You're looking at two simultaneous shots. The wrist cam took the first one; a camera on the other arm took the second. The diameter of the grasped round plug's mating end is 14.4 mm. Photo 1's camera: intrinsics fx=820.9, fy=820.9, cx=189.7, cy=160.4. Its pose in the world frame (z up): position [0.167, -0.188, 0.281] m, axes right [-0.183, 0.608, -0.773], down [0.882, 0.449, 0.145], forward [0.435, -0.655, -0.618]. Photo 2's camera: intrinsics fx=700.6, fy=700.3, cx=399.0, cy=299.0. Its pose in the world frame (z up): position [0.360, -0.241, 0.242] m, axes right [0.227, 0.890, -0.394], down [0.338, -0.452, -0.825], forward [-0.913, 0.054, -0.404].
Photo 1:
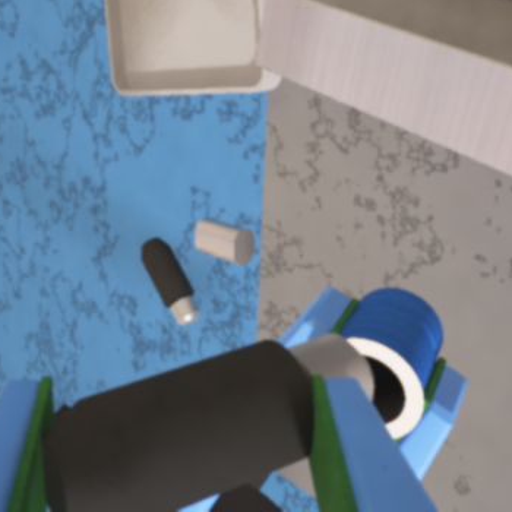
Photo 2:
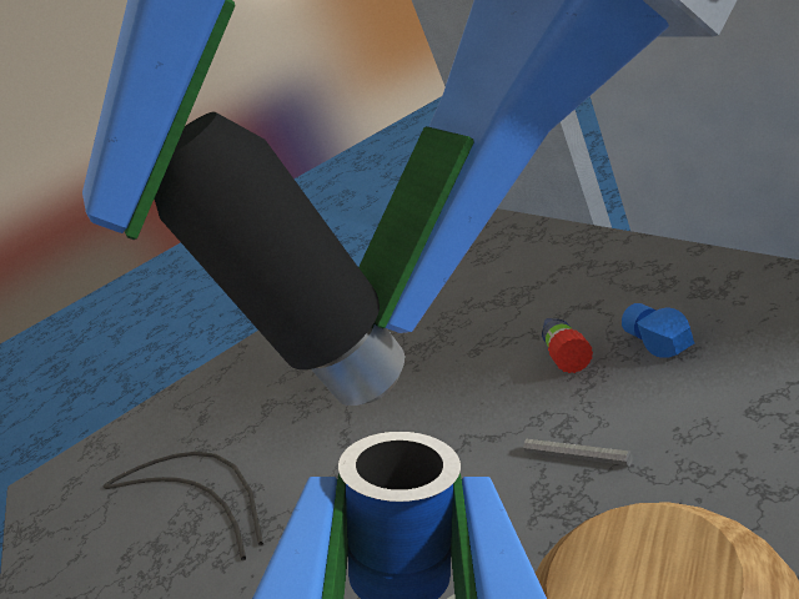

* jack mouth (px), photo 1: (365, 390)
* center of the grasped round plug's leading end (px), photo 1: (352, 372)
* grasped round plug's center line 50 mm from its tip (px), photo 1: (66, 477)
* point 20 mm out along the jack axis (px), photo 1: (329, 458)
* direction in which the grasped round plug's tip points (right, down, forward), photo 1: [0.87, -0.17, 0.46]
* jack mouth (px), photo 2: (399, 463)
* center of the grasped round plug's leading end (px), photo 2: (375, 381)
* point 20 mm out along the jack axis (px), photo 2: (399, 355)
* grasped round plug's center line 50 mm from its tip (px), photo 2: (190, 151)
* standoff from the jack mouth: 10.7 mm
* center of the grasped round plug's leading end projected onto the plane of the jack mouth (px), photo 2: (376, 434)
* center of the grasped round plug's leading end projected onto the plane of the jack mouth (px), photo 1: (370, 340)
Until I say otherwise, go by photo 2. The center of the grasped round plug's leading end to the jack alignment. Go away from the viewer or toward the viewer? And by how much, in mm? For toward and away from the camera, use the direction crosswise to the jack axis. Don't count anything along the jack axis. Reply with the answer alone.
toward, 9.6 mm
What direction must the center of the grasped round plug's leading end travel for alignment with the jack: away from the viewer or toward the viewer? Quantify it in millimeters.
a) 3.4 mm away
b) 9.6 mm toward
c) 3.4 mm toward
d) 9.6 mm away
b
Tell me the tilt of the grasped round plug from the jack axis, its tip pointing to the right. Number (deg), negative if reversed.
+30
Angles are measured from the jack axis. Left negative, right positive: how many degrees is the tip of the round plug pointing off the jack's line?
30°
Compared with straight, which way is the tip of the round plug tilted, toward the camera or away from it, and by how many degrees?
Away from the camera, 15°
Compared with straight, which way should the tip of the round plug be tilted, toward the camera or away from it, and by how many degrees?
Toward the camera, 15°
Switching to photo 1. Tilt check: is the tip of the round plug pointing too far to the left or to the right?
right
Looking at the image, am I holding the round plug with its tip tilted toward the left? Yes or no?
No
